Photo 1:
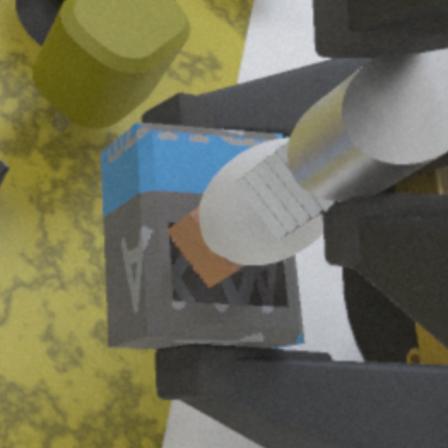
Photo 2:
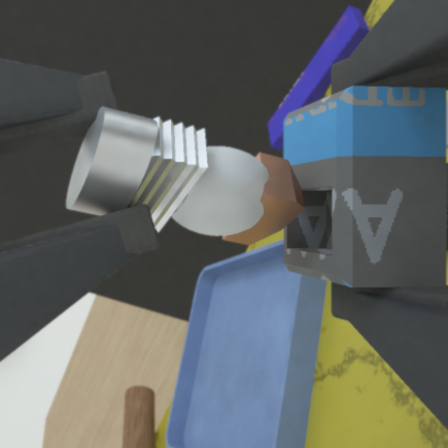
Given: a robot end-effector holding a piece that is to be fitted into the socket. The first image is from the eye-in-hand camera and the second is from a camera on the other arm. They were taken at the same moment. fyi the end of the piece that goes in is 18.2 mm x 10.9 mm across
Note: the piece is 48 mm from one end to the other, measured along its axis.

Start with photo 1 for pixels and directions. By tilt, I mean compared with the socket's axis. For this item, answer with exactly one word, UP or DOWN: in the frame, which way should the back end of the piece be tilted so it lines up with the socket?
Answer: DOWN
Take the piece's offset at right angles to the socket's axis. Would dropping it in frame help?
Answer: Yes
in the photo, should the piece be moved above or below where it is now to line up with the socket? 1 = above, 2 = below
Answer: 2
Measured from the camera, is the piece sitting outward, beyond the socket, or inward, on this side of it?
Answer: Inward
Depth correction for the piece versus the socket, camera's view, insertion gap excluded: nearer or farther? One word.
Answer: farther
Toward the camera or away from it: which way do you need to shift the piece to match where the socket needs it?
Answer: Away
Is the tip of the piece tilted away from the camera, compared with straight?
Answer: No
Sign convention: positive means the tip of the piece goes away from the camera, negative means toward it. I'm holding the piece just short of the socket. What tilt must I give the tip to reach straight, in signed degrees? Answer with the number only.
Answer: 12
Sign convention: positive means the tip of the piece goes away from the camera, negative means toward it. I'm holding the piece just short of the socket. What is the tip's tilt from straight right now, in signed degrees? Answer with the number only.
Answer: -12
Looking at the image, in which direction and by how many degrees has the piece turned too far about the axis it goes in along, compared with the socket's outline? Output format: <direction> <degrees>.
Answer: counterclockwise 34
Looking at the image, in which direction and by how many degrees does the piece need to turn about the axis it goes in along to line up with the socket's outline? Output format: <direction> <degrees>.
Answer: clockwise 34
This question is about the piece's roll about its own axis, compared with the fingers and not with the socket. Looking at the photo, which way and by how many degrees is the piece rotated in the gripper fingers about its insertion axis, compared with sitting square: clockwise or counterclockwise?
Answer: counterclockwise, 24°
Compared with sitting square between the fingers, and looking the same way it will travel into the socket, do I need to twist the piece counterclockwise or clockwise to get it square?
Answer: clockwise
